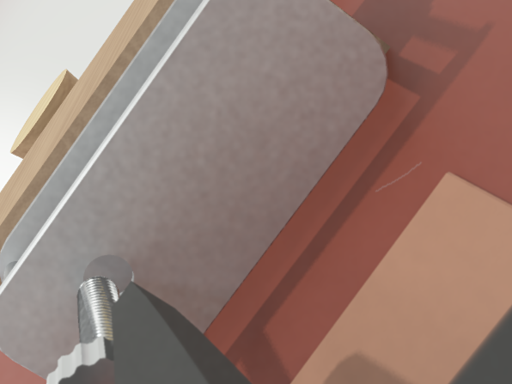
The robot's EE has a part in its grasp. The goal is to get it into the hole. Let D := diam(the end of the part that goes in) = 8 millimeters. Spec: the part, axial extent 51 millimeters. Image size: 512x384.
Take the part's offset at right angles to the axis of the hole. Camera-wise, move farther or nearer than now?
Nearer
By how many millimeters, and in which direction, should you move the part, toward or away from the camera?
3 mm toward the camera
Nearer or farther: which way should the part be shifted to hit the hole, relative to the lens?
Nearer
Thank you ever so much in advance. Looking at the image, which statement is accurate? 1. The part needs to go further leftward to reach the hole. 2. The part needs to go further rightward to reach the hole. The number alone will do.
2
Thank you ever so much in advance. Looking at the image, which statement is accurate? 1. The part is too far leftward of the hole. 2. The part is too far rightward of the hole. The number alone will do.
1
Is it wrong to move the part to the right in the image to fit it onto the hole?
No
